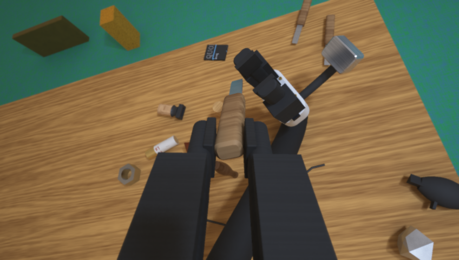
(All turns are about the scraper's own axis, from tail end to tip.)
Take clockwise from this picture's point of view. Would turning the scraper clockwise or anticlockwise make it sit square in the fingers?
clockwise

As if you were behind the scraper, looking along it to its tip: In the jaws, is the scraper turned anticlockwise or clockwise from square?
anticlockwise

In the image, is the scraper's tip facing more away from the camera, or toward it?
away
